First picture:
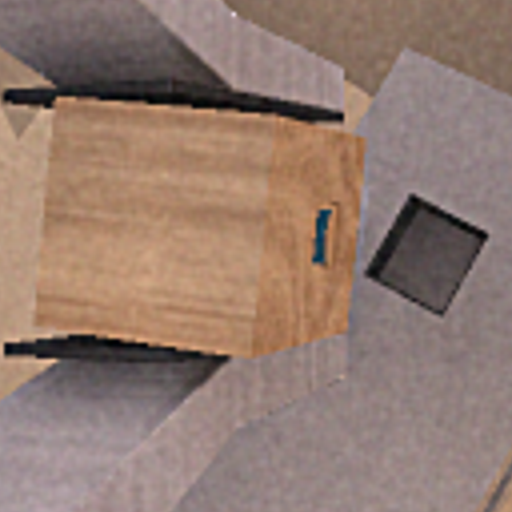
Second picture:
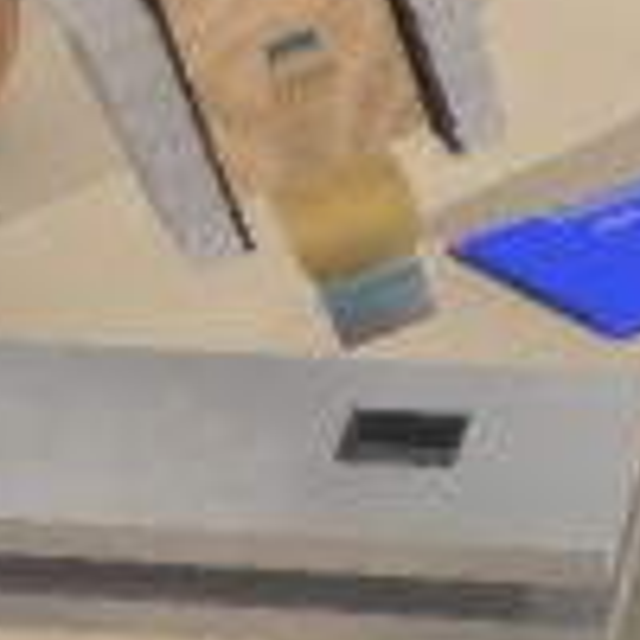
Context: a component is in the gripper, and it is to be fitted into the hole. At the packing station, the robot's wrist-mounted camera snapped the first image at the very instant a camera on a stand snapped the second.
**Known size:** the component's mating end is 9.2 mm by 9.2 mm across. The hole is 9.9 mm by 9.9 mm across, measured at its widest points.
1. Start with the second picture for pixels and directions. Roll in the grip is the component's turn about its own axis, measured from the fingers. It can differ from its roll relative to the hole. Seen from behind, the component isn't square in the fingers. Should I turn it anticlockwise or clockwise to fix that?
anticlockwise
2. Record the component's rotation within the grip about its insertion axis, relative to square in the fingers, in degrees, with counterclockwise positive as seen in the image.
-7°
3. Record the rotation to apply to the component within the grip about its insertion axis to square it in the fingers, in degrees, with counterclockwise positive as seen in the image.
+7°
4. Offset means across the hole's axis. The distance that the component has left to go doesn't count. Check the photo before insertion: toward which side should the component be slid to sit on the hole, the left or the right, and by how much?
The right, 2 mm
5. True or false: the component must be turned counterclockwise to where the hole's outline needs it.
False
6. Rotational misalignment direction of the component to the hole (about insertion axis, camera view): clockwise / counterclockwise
counterclockwise
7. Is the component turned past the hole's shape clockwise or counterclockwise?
counterclockwise
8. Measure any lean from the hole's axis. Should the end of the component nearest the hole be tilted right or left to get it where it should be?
left
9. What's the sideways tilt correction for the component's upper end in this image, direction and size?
Right, 15°
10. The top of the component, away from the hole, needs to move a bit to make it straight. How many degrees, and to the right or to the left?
15° to the right
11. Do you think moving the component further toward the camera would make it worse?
No
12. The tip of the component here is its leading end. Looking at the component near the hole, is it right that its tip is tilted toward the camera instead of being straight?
No
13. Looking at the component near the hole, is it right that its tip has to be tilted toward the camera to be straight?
Yes
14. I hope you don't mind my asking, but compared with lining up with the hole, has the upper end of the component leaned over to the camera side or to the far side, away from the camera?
Camera side
